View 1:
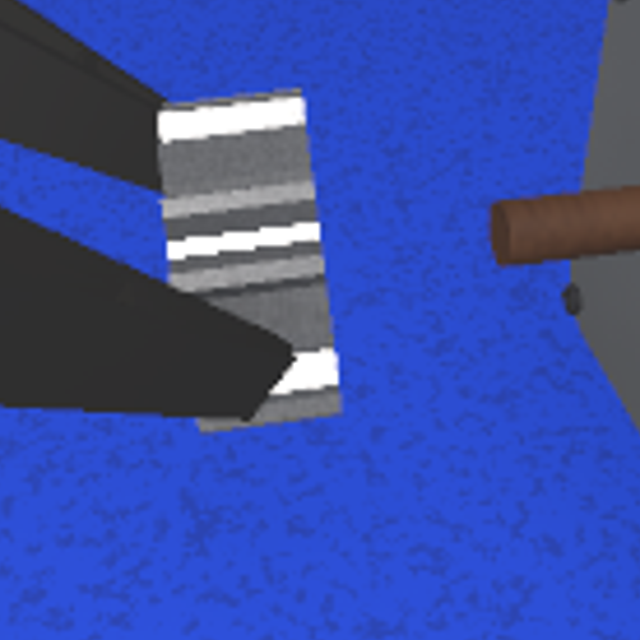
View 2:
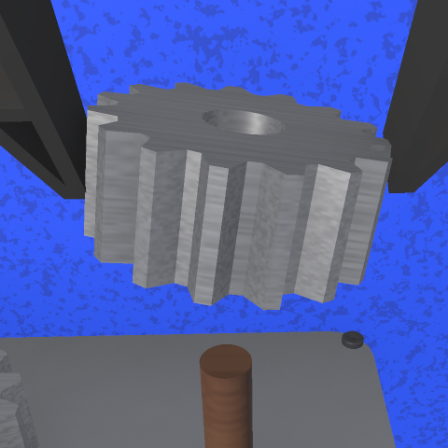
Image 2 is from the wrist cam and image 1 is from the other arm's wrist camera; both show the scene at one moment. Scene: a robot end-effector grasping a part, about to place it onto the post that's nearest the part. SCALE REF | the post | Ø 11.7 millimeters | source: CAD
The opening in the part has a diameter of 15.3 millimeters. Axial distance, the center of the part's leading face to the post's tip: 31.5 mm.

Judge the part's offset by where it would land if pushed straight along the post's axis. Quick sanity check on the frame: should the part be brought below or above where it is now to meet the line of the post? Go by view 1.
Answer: Below
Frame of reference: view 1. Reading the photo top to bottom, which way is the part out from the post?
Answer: Toward the top
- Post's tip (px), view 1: (499, 234)
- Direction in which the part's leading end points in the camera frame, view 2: [-0.13, 0.86, 0.49]
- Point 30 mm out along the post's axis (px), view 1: (331, 254)
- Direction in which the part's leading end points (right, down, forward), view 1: [0.99, -0.13, 0.08]
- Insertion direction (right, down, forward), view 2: [0.01, 0.79, 0.61]
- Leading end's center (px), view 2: (228, 239)
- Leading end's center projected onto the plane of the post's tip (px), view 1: (496, 229)
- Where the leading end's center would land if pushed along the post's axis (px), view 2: (231, 361)
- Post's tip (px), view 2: (225, 361)
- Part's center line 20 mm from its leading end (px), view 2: (241, 139)
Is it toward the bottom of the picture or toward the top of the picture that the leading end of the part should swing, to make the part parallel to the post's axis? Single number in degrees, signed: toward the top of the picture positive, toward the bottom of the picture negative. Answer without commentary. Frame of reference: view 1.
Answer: -1
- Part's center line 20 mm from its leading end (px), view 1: (202, 265)
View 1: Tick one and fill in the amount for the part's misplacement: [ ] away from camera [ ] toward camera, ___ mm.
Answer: Away from camera, 1.0 mm
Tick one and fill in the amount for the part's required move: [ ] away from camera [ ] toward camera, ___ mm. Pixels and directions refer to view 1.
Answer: Toward camera, 1.0 mm
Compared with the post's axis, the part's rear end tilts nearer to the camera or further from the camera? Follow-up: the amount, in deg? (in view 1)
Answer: Further, 11°
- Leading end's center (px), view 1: (321, 250)
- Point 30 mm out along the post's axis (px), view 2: (221, 245)
